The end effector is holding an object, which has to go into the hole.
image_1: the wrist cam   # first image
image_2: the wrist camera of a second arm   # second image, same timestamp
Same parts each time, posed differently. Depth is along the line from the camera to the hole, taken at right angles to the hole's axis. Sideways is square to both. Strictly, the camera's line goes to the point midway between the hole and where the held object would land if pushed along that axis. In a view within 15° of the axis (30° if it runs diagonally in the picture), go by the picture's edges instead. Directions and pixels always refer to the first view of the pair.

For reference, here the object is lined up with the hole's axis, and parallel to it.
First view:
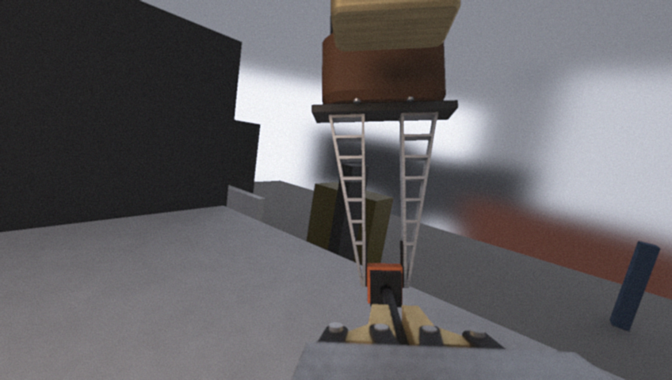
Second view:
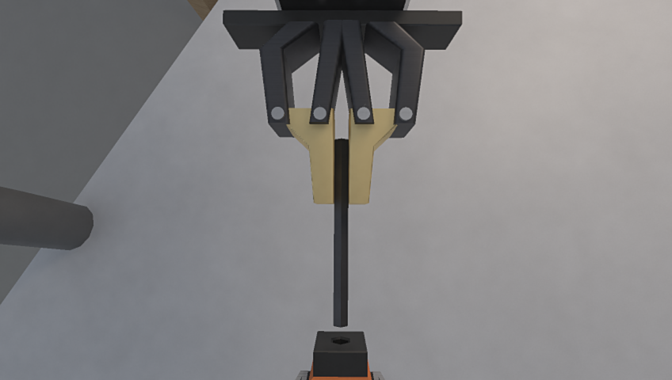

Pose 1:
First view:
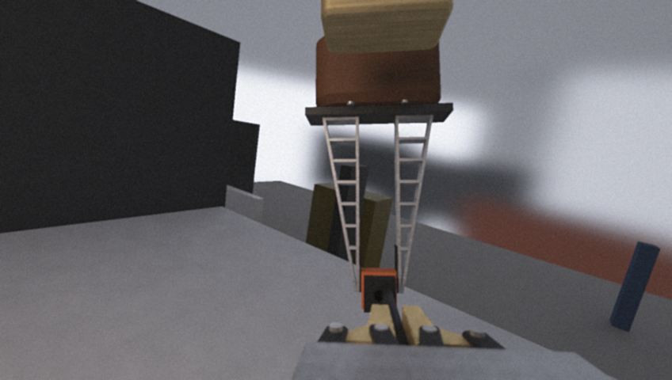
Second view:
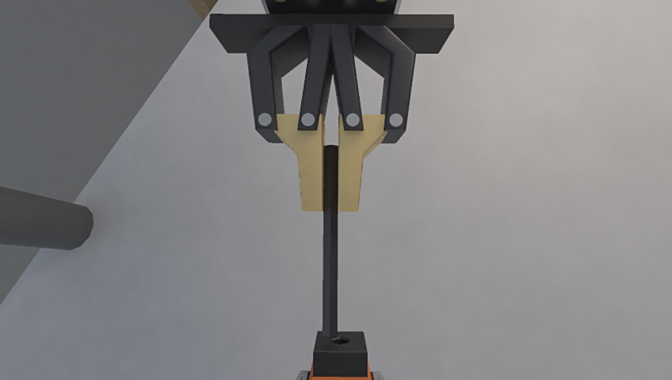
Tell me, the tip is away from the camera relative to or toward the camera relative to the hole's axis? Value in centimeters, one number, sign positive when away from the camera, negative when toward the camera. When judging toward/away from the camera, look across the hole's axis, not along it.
-0.17
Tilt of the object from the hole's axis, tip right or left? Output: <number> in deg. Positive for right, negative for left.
0
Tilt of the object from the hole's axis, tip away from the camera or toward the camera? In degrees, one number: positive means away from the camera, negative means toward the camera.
0
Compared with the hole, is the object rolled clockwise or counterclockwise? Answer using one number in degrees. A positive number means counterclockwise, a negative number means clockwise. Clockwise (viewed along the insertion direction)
0
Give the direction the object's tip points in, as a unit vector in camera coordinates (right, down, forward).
[0.09, 0.04, 1.00]

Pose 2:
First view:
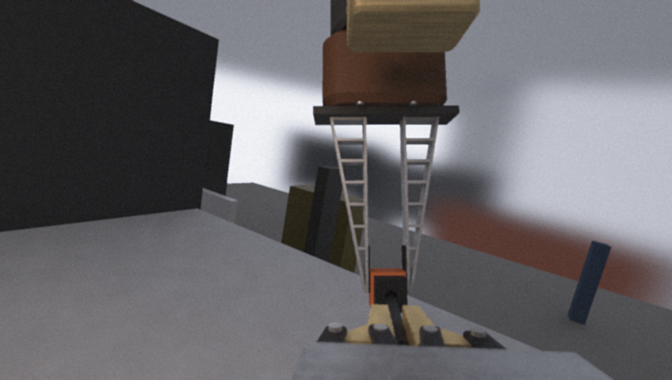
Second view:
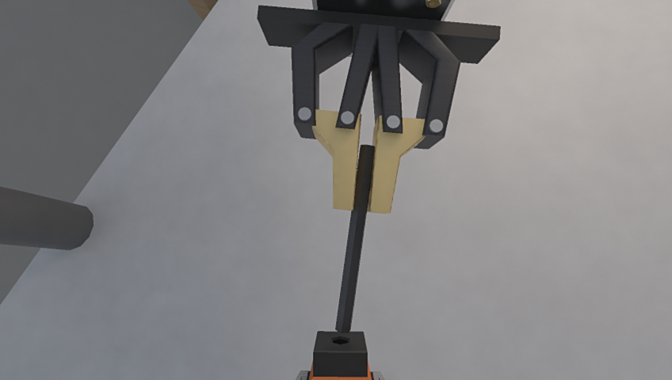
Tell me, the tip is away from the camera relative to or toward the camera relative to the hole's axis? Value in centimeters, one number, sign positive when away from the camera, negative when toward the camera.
0.07
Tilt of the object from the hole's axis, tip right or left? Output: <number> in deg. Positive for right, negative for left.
4
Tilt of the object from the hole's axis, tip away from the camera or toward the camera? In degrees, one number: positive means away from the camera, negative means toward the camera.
8
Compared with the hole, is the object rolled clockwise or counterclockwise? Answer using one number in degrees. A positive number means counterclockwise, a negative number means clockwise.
-11
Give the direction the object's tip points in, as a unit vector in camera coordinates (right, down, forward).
[0.13, 0.12, 0.98]

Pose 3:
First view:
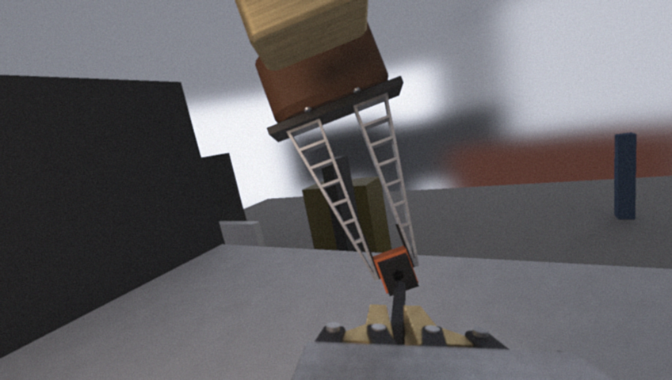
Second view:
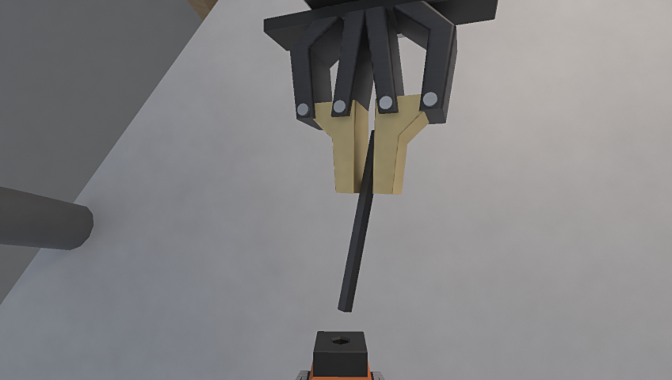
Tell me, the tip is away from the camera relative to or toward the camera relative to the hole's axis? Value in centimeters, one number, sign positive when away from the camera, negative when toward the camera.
0.18
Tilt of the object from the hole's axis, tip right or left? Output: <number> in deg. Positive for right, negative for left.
11
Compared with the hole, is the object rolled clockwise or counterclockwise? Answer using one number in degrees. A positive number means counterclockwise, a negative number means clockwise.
-4
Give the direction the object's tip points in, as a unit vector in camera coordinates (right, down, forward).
[0.23, -0.07, 0.97]
